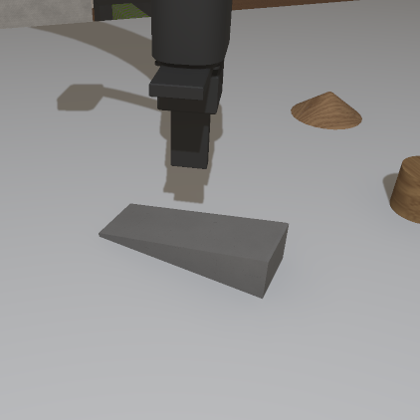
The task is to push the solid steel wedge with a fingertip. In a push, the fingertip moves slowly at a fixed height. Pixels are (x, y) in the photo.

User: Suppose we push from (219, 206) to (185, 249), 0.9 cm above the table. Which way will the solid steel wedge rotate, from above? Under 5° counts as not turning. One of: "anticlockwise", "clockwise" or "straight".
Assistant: anticlockwise
